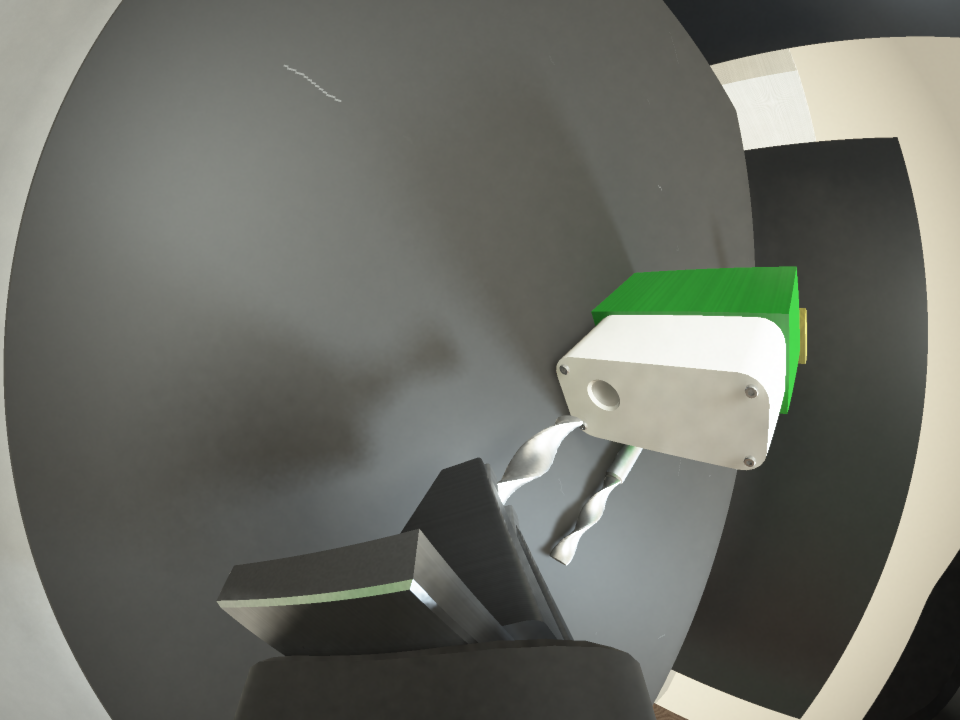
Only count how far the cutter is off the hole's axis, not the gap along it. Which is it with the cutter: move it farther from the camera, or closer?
Move it farther from the camera, 10.5 mm.
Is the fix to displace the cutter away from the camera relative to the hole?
Yes
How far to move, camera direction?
10.5 mm away from the camera.
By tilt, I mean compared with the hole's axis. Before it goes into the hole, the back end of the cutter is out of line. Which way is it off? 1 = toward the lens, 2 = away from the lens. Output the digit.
1
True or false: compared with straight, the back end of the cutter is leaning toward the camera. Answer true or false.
true
